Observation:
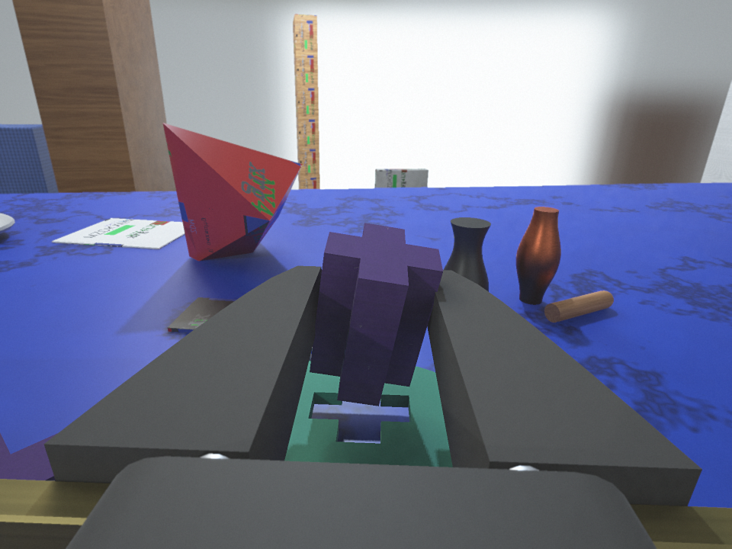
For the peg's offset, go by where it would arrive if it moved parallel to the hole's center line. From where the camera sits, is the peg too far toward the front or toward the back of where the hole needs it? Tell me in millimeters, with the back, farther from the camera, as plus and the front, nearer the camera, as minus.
+3 mm
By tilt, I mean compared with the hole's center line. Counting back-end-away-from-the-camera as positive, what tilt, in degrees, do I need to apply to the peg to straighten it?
10 degrees
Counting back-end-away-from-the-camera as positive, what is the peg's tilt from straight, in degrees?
-10 degrees
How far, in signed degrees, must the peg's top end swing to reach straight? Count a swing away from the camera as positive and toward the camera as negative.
+10°
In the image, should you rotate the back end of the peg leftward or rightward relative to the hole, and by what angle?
Leftward, 8°
